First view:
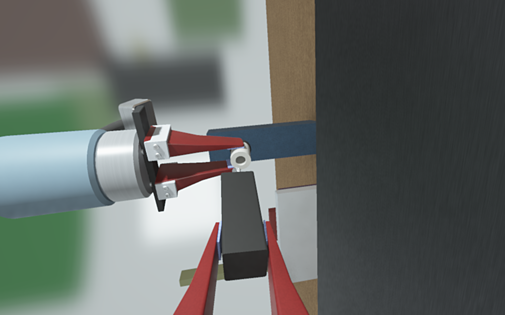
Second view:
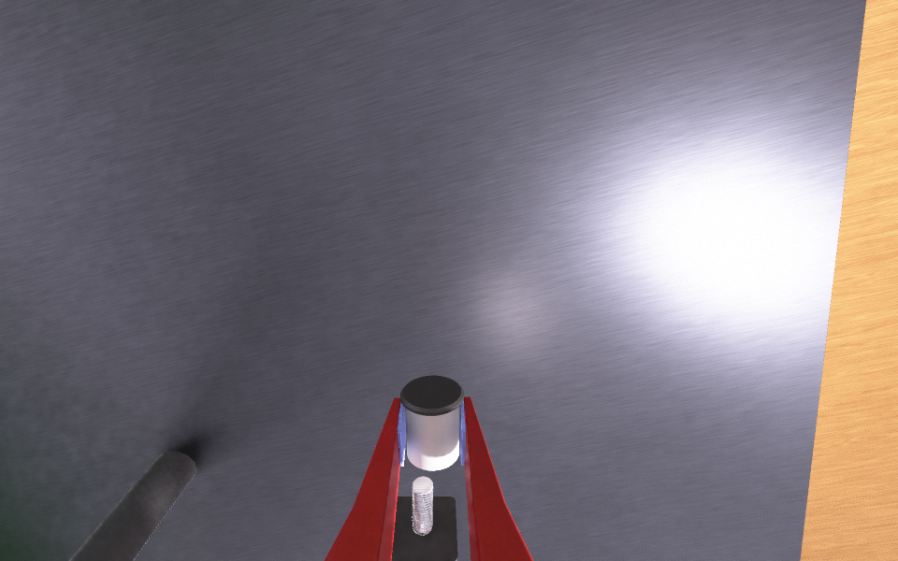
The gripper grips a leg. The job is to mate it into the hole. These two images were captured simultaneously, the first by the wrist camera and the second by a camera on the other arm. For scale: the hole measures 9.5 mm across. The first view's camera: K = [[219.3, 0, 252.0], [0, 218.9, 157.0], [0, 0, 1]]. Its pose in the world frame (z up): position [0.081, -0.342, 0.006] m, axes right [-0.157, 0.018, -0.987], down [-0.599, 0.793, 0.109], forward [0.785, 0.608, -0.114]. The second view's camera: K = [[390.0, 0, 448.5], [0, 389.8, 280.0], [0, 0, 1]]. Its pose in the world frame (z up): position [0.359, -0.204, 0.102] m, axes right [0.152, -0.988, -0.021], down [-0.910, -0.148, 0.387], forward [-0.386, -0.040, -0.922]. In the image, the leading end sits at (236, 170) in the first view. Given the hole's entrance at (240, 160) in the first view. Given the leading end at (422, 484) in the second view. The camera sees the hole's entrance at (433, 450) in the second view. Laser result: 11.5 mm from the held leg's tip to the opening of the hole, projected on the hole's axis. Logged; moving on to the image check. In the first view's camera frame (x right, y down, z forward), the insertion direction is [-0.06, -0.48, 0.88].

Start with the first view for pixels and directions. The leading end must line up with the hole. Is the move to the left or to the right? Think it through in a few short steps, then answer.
Leading end at (236, 170), hole at (240, 160)
Gap along the axis ≈ 11.5 mm
Pushed straight in, it lands at (236, 164)
Its miss has a component of 4.3 px to the left
Scale that way ≈ 1.05 px/mm
Offset = 4.3 / 1.05 = 4.1 mm
Answer: Right
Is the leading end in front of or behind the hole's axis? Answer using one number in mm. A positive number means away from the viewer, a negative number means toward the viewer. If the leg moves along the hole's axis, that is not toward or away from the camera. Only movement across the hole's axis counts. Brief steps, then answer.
The first view: leading end at (236, 170), hole at (240, 160)
The second view: leading end at (422, 484), hole at (433, 450)
Let g be the gap along the axis, d the offset away from the first view's camera, and s the offset to the right in the first view
s ≈ -4.1 mm
In the first view it looks 9.1 mm out along the axis: 0.49 g + 0.87 d + 0.02 s = 9.1
In the second view it looks 11.3 mm out along the axis: 0.76 g - 0.66 s = 11.3
Solving: g = 11.3 mm, d = 4.2 mm
Answer: 4.2
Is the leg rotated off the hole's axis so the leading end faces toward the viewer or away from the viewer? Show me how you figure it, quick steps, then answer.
If it were straight, the leg would be seen about 32° from end-on
It's seen about 34° from end-on
Its rear end leans 34 - 32 = 2° away from the viewer, so its leading end points toward the viewer
Answer: Toward
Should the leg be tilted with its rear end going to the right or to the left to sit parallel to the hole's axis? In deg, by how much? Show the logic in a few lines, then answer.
Leading end at (236, 170)
50 mm back along its center line: (240, 209)
If it were straight, that would be at (236, 207)
The difference has a component of 4.1 px to the right
At about 1.4 px/mm, that's 4.1 / 1.4 = 2.9 mm
Its rear end leans asin(2.9 / 50) = 3° that way, so its leading end points to the left
Answer: Left, 3°
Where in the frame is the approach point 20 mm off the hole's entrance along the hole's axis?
(241, 171)
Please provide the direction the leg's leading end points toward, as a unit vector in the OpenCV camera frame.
[-0.12, -0.50, 0.86]
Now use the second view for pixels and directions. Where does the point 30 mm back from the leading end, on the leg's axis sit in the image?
(422, 541)
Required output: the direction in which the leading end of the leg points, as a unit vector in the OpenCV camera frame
[0.03, -0.94, -0.35]
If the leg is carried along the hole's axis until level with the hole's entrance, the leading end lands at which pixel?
(422, 459)
